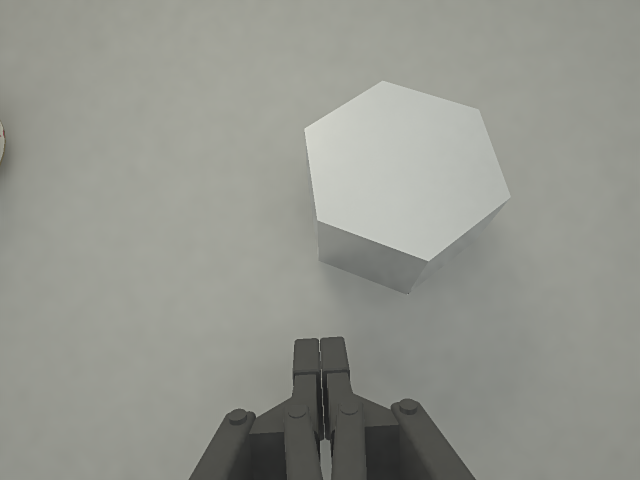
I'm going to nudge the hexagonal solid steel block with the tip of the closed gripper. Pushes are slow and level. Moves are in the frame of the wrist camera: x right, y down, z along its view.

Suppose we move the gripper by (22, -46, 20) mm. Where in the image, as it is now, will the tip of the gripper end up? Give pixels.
(374, 241)

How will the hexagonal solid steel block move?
It slides along with almost no turn.
